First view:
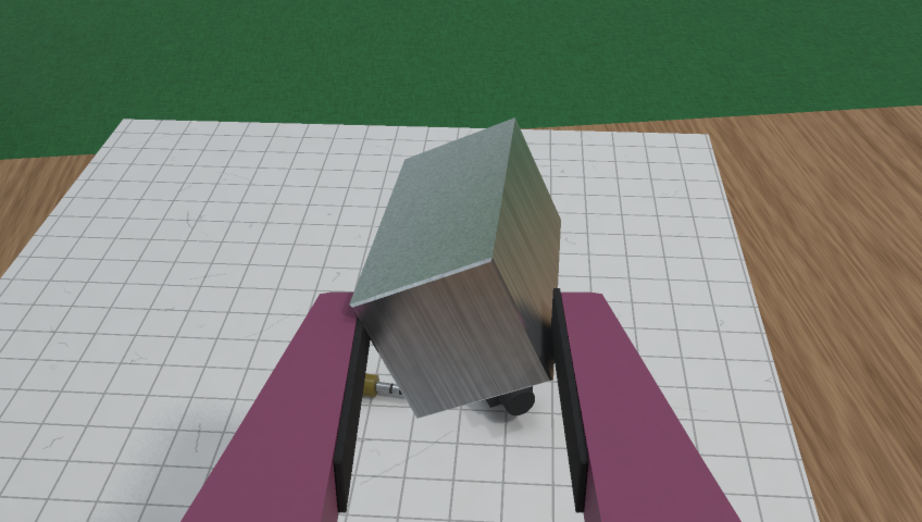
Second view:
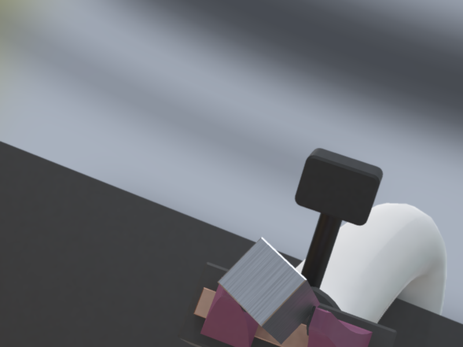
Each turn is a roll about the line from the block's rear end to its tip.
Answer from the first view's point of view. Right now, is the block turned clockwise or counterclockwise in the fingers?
Counterclockwise
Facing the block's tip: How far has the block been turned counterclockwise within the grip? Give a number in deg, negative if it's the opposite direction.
-25
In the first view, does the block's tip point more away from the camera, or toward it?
Away
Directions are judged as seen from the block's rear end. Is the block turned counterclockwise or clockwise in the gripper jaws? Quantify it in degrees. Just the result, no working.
Counterclockwise, 25°
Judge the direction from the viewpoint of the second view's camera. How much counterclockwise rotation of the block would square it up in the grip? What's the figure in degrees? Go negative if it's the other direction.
25
